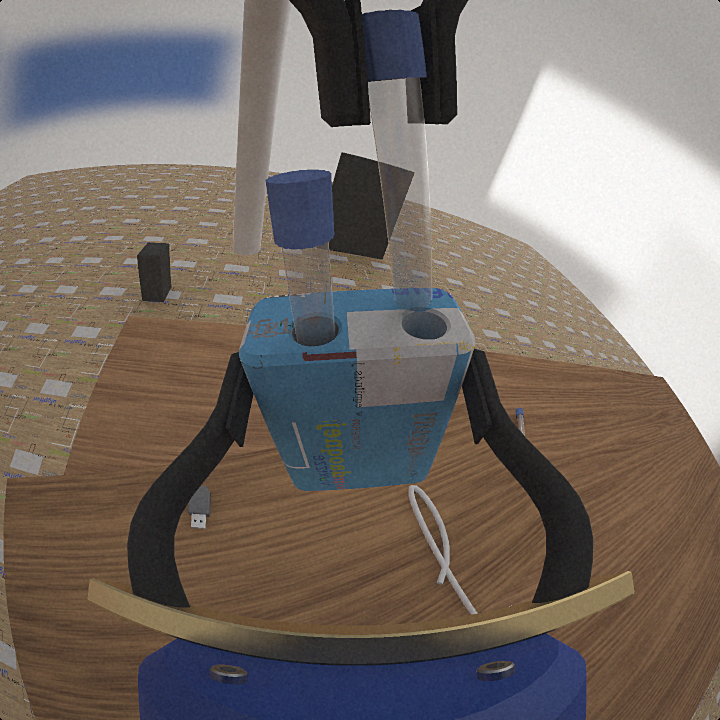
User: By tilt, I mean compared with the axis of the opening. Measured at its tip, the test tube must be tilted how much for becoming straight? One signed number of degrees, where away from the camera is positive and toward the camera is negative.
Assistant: -6°
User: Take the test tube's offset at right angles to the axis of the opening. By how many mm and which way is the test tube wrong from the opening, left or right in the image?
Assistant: 3.5 mm left
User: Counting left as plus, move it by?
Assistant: -3.5 mm
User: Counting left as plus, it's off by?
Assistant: 3.5 mm
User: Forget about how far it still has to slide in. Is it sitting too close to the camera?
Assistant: No
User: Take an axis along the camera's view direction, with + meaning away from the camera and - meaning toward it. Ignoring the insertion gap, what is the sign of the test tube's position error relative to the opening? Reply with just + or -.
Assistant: +
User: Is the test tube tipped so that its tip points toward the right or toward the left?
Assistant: Its tip points toward the right.
